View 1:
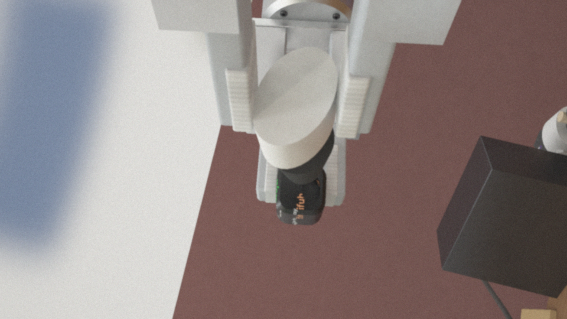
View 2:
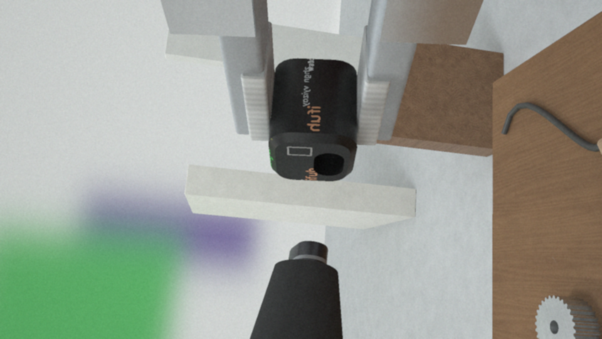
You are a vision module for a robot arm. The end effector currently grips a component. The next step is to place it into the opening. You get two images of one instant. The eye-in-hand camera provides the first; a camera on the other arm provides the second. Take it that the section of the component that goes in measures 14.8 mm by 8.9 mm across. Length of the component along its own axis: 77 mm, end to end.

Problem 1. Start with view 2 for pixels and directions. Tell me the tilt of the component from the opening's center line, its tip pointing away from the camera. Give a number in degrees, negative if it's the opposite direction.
2

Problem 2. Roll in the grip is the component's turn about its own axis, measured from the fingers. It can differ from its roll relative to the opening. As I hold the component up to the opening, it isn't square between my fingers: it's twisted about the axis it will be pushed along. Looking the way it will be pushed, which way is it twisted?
Clockwise

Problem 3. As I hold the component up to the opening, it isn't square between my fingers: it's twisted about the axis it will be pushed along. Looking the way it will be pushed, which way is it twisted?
Clockwise

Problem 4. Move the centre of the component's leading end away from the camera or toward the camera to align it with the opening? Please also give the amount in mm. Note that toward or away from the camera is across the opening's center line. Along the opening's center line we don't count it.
Away, 2 mm

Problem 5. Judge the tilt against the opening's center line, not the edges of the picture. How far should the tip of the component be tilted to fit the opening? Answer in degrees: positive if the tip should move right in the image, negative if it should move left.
-5°

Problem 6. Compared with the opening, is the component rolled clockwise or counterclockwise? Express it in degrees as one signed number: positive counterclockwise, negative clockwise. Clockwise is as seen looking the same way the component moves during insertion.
-23

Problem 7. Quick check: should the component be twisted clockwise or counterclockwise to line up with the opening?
counterclockwise
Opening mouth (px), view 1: (311, 189)
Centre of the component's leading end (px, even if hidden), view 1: (304, 169)
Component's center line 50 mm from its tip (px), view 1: (298, 127)
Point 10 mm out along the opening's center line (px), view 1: (312, 184)
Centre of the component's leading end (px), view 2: (308, 248)
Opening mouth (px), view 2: (328, 164)
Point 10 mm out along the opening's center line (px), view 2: (327, 193)
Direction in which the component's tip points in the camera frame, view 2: [0.13, -0.87, 0.48]
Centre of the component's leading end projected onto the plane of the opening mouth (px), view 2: (312, 161)
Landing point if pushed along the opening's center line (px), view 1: (301, 185)
